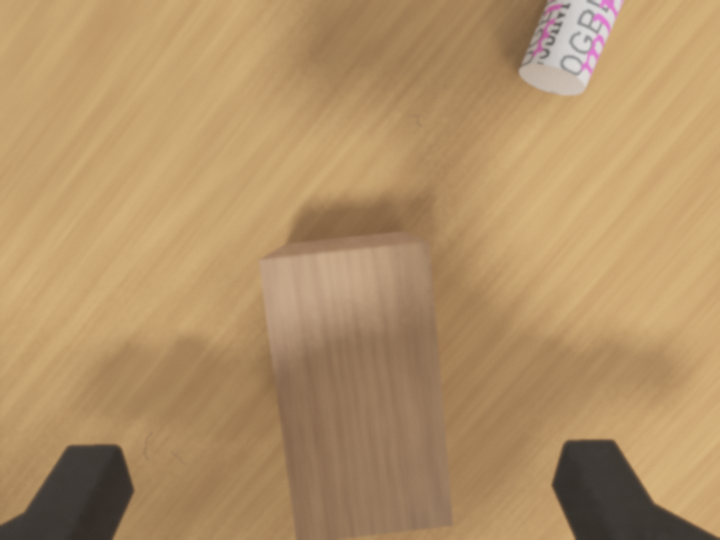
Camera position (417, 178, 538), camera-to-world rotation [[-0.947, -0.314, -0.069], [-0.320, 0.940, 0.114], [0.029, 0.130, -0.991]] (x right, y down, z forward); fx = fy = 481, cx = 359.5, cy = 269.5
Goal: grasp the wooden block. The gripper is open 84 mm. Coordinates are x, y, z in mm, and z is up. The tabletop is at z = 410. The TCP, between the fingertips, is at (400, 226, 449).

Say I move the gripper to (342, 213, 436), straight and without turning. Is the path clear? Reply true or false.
false
